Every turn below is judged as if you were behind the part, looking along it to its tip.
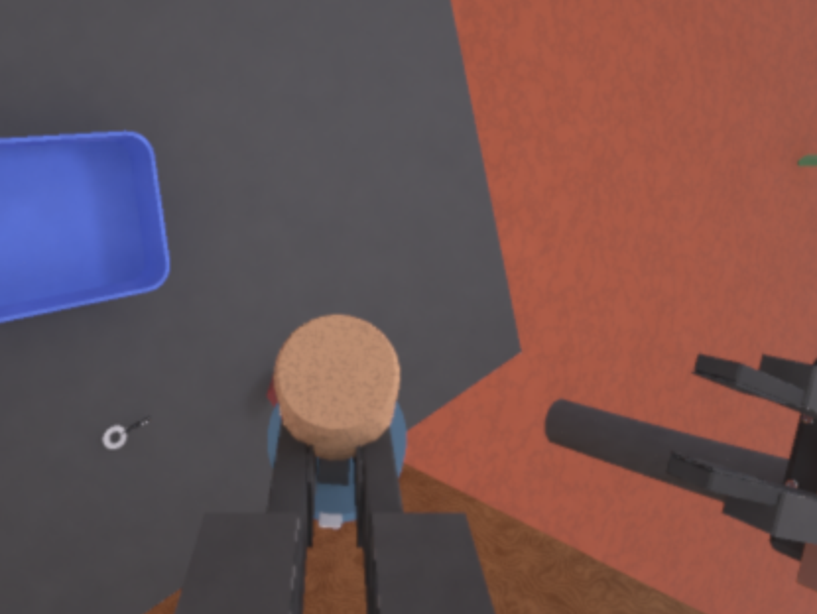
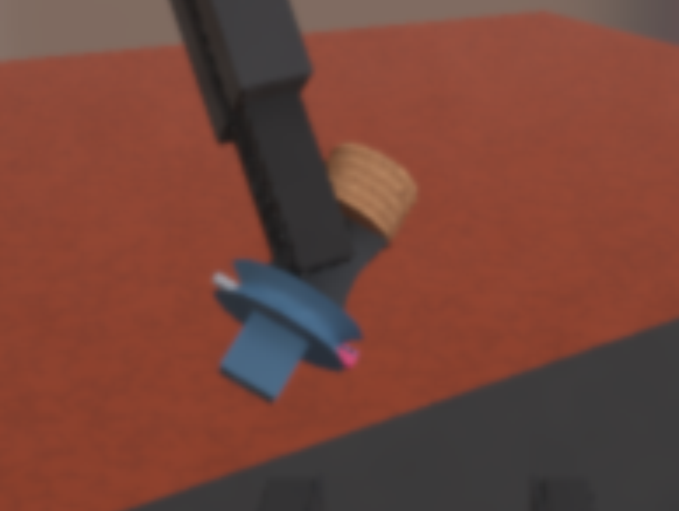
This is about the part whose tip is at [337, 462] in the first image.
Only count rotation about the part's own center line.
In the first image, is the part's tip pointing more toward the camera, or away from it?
away
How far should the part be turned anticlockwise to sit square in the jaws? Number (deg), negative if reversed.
5
